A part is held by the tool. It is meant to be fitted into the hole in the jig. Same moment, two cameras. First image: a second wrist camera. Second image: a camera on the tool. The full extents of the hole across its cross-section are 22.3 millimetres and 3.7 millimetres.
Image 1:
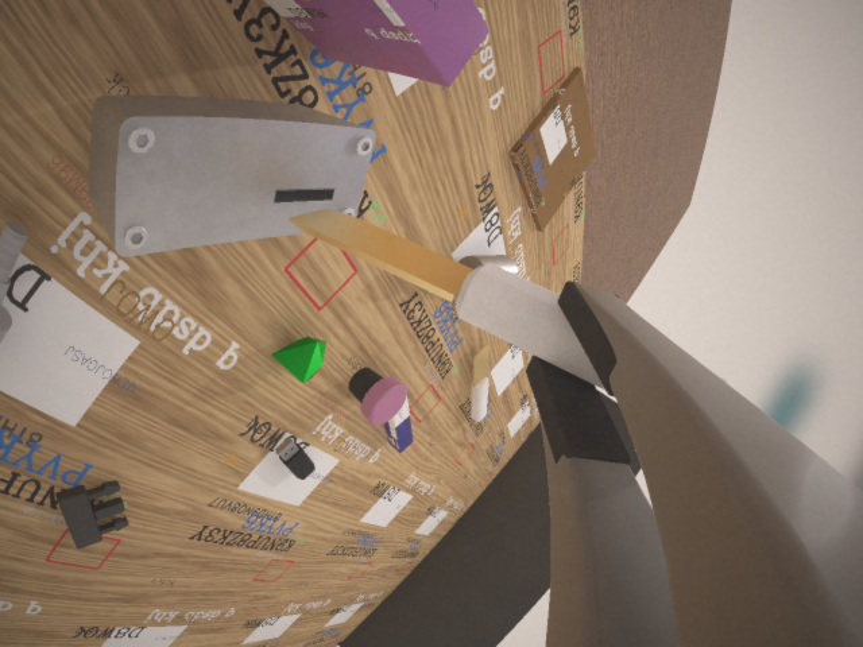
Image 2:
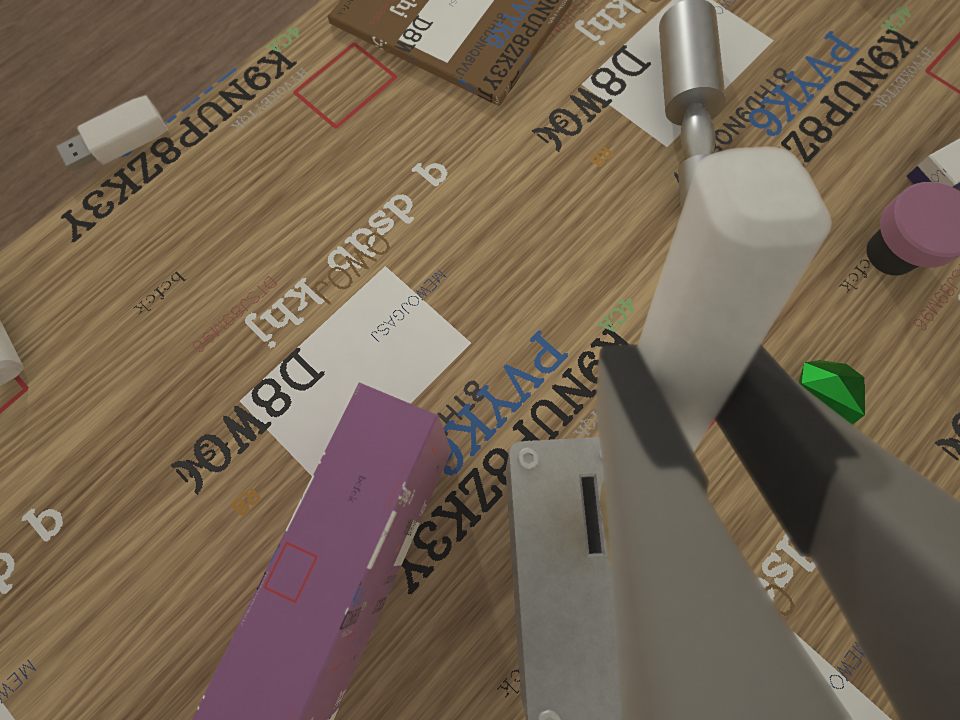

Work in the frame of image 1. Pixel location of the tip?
(308, 214)
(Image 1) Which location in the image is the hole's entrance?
(306, 196)
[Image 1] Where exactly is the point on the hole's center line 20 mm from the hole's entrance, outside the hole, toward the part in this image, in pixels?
(345, 219)
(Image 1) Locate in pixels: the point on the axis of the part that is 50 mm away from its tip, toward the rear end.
(464, 285)
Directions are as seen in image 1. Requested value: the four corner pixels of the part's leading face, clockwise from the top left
(289, 217), (326, 208), (326, 211), (288, 220)
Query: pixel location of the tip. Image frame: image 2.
(606, 533)
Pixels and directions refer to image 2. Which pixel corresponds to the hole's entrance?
(591, 514)
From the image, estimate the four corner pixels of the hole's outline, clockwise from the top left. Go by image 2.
(581, 476), (594, 475), (602, 553), (589, 553)
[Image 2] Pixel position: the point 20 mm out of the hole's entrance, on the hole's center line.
(603, 509)
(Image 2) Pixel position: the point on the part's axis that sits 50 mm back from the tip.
(641, 455)
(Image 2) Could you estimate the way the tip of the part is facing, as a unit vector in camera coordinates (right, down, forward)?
[0.02, 0.55, 0.83]
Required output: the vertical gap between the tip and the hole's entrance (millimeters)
10.3 mm
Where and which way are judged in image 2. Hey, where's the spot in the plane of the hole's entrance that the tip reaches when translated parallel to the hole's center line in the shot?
(599, 534)
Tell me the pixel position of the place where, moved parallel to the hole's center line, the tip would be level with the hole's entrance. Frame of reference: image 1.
(290, 202)
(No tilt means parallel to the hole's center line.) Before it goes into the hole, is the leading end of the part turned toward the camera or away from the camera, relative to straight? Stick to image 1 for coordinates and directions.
toward
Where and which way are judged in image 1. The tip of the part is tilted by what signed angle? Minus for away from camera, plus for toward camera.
+15°
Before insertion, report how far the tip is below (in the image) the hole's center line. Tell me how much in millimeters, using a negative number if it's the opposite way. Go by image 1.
4.2
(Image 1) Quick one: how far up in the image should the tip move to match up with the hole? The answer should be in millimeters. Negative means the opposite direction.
4.2
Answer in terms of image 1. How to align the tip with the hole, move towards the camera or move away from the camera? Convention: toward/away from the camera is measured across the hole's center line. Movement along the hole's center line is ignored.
Away
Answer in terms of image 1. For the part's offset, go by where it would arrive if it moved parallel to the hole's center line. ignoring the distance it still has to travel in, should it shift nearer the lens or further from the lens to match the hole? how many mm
further from the lens, 4.4 mm
